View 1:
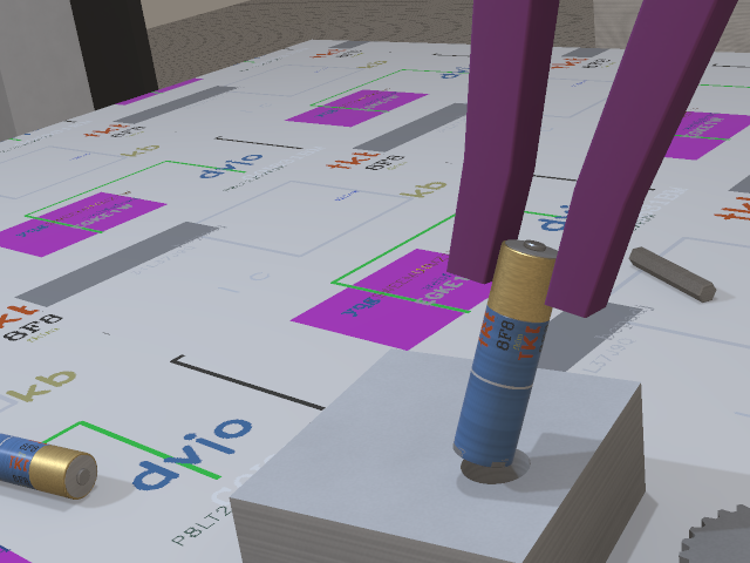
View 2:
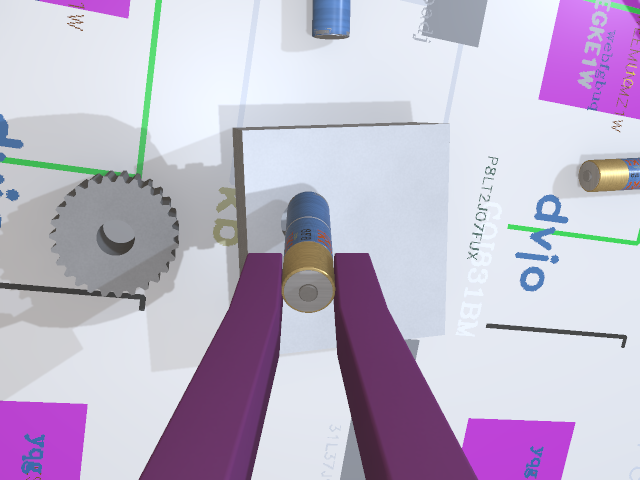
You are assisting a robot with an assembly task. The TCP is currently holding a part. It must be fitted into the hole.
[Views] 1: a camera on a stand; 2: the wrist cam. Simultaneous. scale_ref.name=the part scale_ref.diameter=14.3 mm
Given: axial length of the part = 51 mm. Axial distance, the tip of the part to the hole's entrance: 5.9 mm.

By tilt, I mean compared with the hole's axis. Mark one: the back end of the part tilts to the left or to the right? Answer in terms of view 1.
right
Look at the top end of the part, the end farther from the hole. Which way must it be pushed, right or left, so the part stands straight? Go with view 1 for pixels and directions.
Left
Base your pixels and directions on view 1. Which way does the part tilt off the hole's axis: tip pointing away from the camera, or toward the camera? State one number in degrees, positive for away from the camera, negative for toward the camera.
-8.0
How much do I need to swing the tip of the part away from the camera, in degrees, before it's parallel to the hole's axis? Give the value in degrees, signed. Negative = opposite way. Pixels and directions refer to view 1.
+8.0
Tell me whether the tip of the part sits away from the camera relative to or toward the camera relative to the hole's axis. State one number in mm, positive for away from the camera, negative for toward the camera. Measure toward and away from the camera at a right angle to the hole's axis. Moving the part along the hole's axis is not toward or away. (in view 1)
-4.7
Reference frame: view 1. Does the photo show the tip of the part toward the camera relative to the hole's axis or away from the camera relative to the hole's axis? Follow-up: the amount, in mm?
4.7 mm toward
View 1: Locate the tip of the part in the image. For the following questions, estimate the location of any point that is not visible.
[482, 454]
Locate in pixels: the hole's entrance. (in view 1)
[495, 464]
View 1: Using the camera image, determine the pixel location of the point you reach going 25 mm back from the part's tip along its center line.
[507, 354]
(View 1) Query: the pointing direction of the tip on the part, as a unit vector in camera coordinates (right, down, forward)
[-0.20, 0.94, 0.26]
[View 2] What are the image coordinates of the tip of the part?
[308, 210]
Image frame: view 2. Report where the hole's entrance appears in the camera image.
[304, 222]
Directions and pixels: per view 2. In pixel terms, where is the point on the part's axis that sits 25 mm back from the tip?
[308, 245]
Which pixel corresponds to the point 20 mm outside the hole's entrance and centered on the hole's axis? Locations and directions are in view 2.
[317, 234]
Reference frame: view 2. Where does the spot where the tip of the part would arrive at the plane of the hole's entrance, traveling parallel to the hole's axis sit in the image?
[304, 207]
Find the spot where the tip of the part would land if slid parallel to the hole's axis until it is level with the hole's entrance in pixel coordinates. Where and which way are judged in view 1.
[484, 476]
